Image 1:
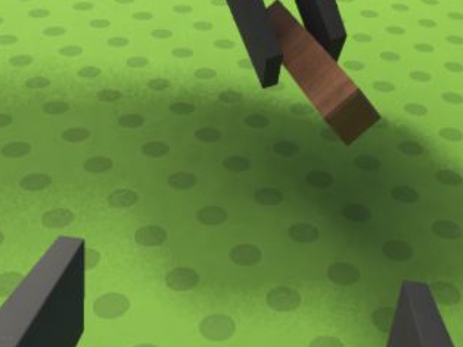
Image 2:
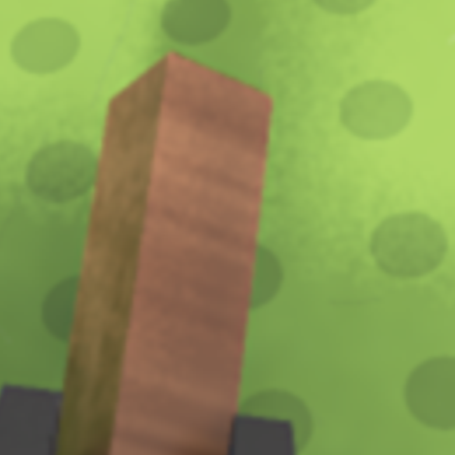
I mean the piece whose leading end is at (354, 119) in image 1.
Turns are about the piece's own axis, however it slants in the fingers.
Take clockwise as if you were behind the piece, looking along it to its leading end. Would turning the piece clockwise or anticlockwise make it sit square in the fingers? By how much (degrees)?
anticlockwise, 27 degrees
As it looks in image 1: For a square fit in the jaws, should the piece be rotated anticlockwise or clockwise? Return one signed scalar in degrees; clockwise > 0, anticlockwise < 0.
27
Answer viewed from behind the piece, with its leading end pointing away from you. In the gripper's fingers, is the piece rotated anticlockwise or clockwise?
clockwise
